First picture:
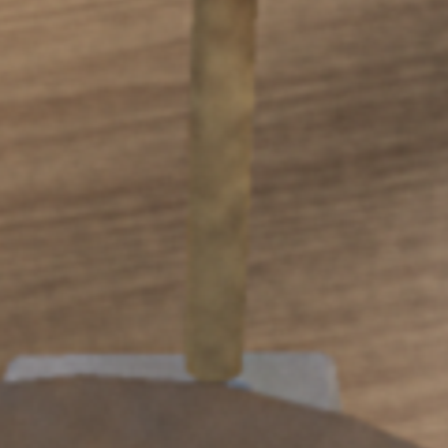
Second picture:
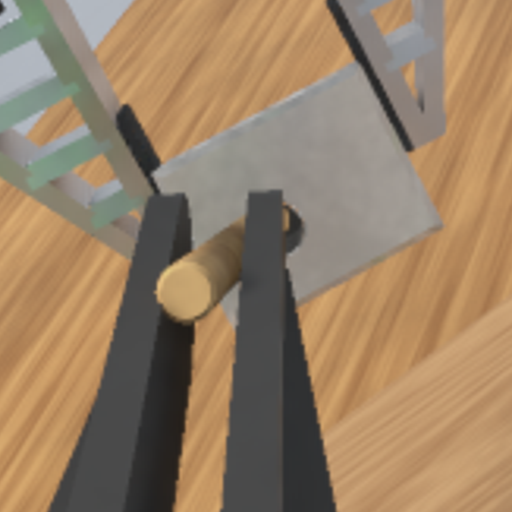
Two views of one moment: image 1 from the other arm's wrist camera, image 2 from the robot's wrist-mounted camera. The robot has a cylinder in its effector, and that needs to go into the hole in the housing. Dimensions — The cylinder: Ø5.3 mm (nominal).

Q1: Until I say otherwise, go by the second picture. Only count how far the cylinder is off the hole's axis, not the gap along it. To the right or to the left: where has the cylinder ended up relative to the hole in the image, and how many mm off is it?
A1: To the left, 1.0 mm
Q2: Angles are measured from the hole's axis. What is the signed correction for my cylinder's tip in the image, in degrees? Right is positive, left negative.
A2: -4.0°
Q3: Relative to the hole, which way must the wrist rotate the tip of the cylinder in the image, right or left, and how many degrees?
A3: Left, 4.0 degrees
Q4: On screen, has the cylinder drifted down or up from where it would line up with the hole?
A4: Up
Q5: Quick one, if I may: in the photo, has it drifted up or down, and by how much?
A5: Up, 1.7 mm
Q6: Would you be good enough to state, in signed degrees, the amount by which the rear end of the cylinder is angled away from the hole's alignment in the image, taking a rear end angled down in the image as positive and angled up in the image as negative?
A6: -1.9°
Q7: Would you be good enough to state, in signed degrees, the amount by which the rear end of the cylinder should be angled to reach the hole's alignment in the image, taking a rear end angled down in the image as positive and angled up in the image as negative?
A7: +1.9°
